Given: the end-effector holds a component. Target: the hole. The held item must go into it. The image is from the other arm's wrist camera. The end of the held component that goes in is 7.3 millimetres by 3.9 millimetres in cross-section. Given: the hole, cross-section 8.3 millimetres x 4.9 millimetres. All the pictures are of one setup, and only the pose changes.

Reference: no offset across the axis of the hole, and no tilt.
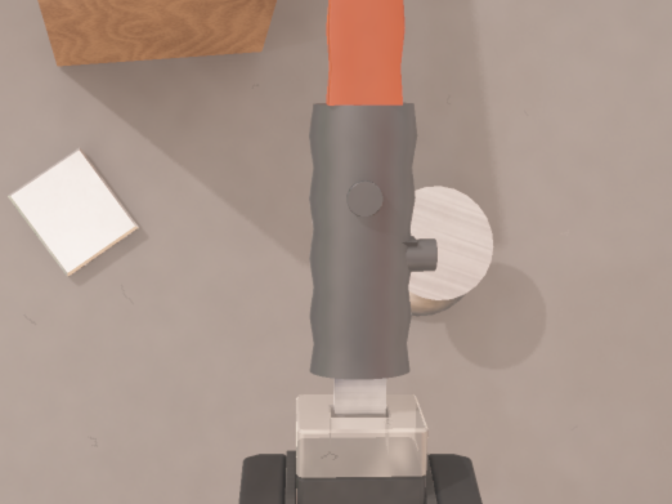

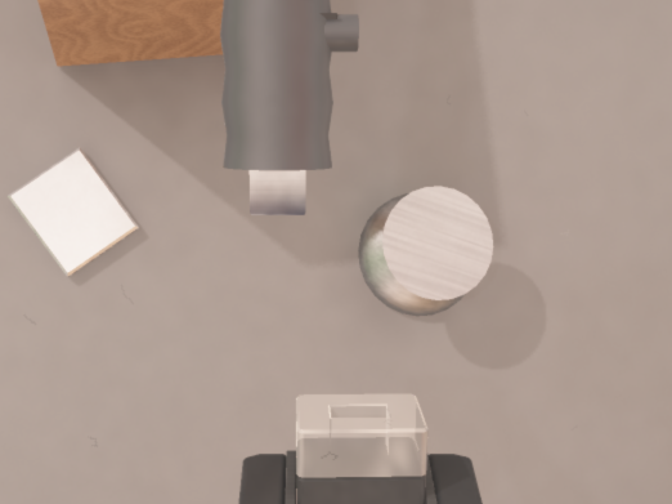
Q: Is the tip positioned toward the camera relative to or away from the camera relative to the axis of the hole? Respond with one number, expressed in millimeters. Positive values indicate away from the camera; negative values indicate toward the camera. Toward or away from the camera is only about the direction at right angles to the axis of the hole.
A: -2.2

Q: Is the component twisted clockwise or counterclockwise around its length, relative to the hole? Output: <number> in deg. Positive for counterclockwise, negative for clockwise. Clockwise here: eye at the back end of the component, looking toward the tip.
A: 0
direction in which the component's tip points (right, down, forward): [0.00, 0.95, 0.31]

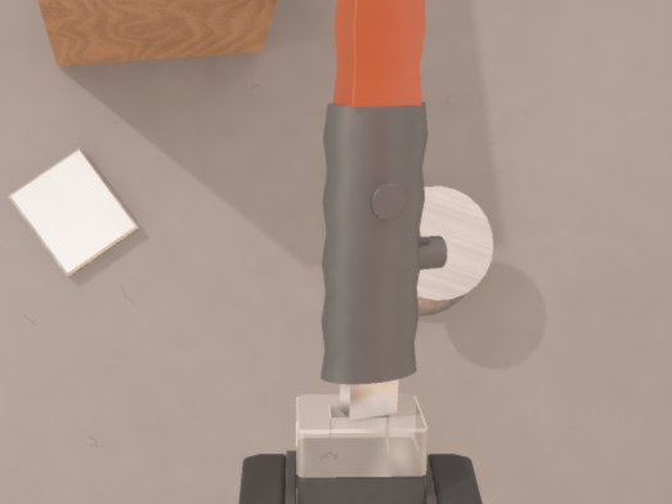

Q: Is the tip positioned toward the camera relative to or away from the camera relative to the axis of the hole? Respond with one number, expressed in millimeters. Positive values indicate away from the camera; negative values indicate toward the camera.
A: -1.5

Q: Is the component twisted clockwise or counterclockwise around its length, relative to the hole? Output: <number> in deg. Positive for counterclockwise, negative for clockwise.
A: +19
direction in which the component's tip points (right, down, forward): [0.00, 0.93, 0.36]

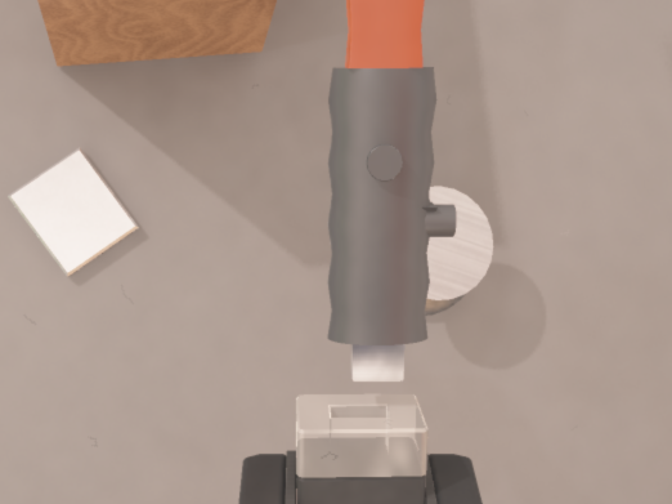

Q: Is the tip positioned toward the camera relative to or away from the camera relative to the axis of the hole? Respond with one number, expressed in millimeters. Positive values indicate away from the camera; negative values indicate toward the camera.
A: +1.7

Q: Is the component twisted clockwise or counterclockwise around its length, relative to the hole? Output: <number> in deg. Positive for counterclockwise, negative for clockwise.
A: 0
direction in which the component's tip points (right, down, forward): [0.00, 0.95, 0.32]

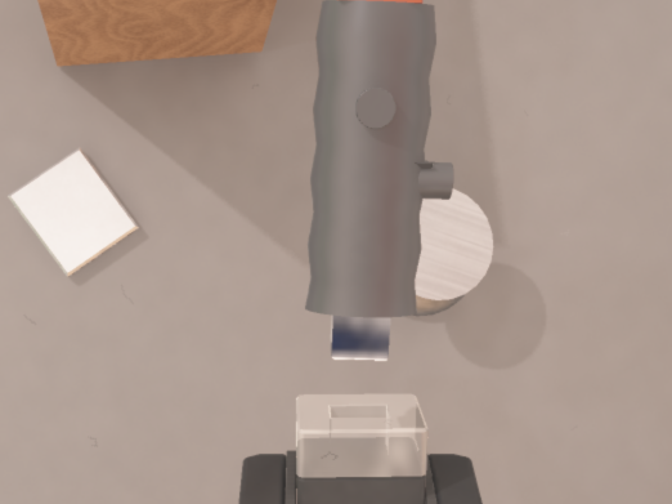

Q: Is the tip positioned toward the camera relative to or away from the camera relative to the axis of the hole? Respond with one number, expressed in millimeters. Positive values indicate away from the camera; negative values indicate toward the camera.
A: -11.3

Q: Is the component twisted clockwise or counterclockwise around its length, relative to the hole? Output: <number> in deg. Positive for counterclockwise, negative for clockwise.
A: 0
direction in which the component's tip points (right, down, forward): [-0.04, 0.96, 0.28]
